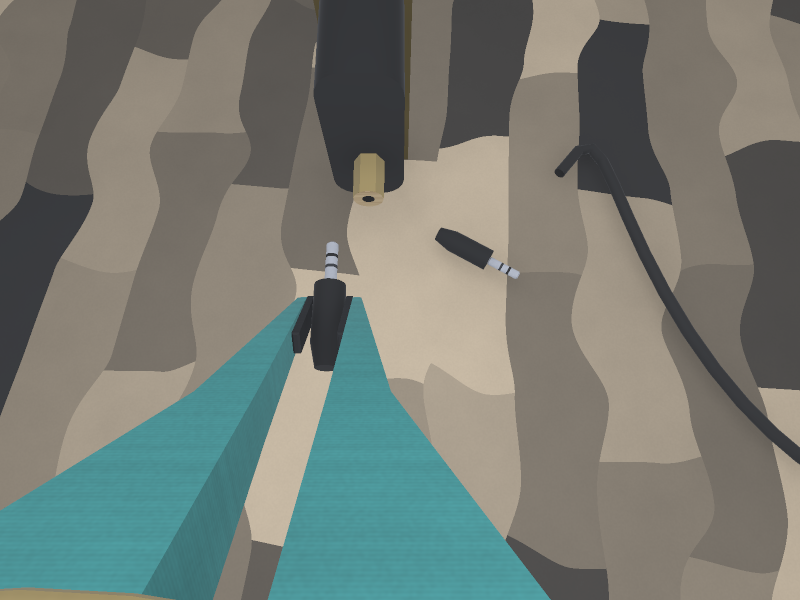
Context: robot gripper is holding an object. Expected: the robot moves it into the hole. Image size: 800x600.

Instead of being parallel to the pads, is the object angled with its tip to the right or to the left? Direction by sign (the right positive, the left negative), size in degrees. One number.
-1
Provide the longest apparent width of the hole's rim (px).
13
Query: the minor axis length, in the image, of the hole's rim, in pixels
6
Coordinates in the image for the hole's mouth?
(368, 198)
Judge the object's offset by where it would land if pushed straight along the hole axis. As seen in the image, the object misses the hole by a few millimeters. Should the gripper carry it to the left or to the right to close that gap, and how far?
To the right, 11 mm
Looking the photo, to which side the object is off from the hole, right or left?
Left
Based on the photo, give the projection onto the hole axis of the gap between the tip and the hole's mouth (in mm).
18
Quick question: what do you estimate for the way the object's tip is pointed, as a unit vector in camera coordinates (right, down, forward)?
[-0.01, -0.91, 0.42]
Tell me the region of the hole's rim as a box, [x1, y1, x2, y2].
[362, 195, 374, 202]
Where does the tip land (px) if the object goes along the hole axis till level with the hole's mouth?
(335, 189)
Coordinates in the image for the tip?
(332, 243)
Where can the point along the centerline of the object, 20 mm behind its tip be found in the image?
(329, 304)
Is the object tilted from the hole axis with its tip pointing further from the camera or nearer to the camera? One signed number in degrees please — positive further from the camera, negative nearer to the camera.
8
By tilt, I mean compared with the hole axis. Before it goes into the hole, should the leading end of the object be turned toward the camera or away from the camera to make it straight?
toward
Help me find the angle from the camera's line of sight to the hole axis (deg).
61
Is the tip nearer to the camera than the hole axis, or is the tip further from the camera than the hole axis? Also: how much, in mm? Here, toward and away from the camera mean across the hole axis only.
5 mm nearer
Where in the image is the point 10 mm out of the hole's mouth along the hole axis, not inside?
(367, 227)
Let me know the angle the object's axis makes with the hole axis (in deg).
8
